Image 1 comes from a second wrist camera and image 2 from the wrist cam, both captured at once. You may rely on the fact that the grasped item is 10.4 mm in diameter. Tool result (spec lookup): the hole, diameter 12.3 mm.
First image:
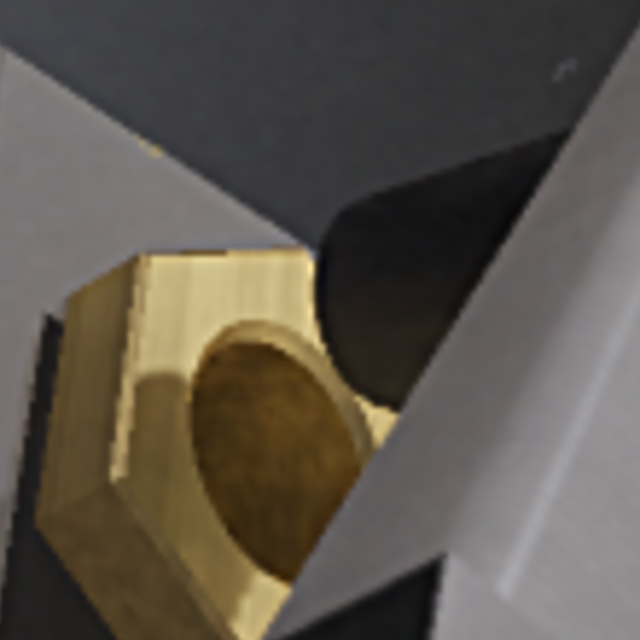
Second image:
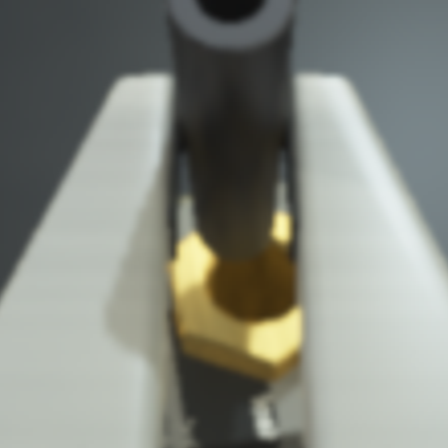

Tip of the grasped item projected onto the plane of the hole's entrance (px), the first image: (263, 374)
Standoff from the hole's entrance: 8.5 mm
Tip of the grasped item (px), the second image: (235, 221)
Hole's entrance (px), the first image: (290, 454)
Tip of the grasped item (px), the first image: (394, 301)
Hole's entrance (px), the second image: (256, 277)
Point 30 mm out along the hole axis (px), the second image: (261, 132)
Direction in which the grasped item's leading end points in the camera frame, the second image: [0.01, 0.43, 0.90]

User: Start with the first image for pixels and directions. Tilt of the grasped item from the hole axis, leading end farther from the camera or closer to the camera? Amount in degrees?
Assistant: Farther, 13°

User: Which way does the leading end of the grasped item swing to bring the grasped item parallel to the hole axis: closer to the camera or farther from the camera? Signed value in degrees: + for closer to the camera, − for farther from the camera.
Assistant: 13

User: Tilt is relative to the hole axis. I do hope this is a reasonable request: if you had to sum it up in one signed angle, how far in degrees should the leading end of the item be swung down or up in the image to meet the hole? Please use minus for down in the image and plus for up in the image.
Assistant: -9°

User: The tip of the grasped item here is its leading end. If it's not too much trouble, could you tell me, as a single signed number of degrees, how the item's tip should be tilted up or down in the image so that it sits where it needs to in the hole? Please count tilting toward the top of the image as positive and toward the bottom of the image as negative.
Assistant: -9°
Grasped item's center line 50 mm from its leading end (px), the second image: (231, 31)
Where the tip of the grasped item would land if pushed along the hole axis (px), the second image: (235, 258)
